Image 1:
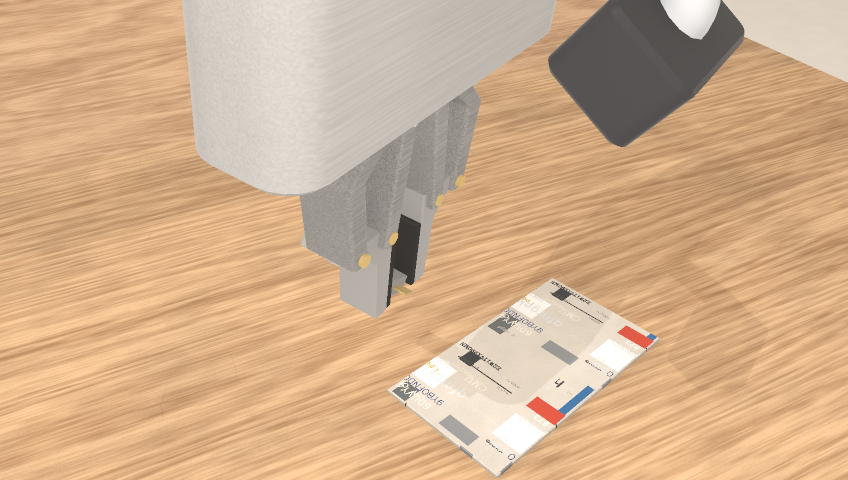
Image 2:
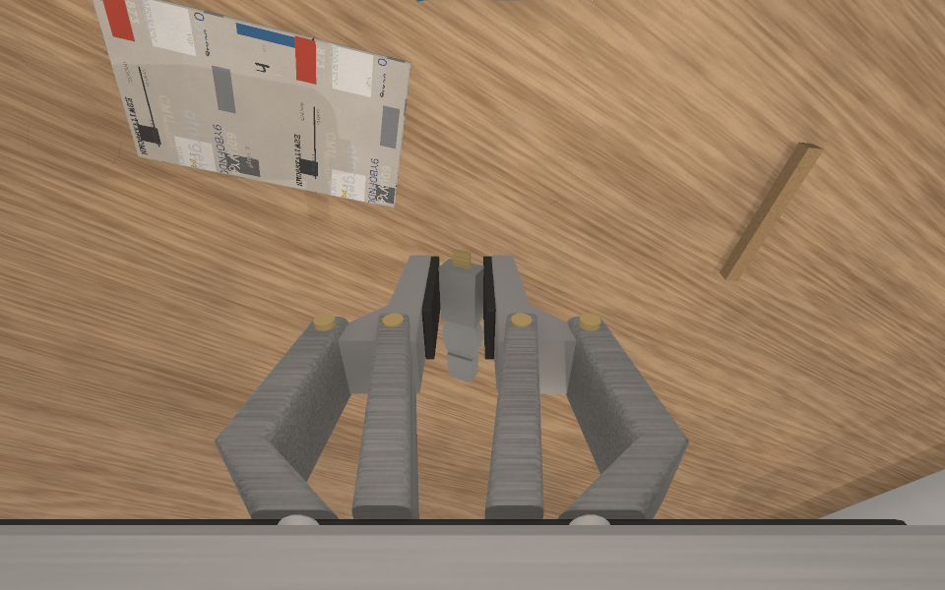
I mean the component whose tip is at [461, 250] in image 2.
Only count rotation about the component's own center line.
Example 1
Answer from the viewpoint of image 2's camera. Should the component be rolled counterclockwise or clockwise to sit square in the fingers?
counterclockwise
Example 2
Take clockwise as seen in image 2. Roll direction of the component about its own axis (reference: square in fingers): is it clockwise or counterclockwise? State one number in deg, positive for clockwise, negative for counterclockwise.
25.3
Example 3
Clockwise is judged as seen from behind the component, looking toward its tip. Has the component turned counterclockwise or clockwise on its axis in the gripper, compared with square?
counterclockwise
